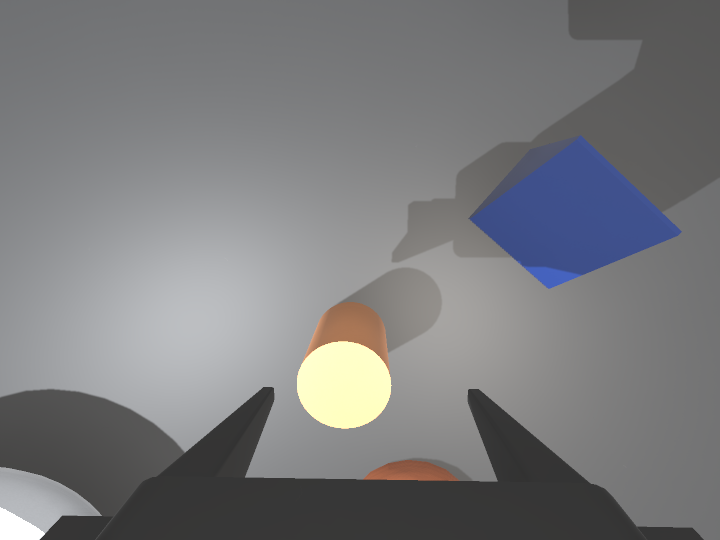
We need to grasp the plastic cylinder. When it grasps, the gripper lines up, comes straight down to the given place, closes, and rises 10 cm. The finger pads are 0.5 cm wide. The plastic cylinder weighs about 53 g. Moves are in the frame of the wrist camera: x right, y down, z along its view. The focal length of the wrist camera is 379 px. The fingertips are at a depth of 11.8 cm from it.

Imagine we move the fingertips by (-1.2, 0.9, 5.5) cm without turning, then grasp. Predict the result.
It's held firmly, and lifts cleanly.
